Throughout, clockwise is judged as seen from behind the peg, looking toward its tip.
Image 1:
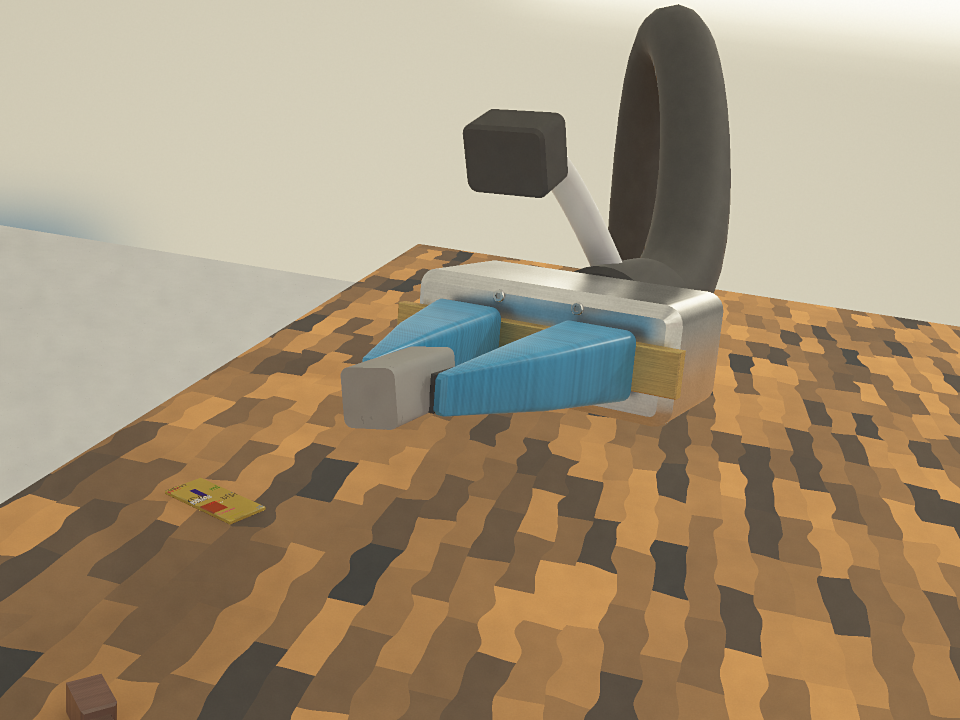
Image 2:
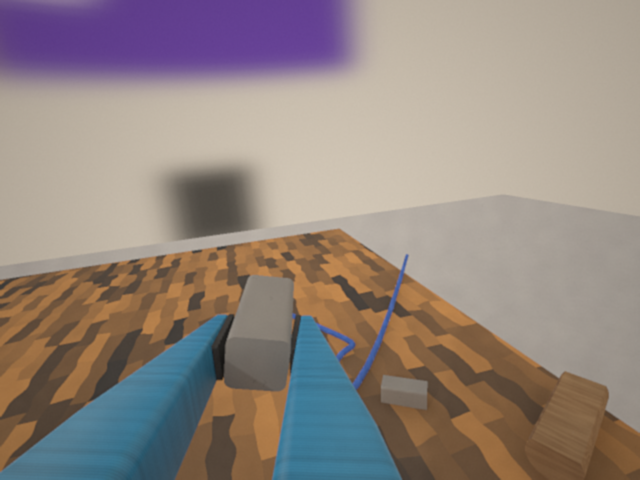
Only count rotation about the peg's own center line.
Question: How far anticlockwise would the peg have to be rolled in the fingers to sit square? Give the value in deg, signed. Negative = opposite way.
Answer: 9
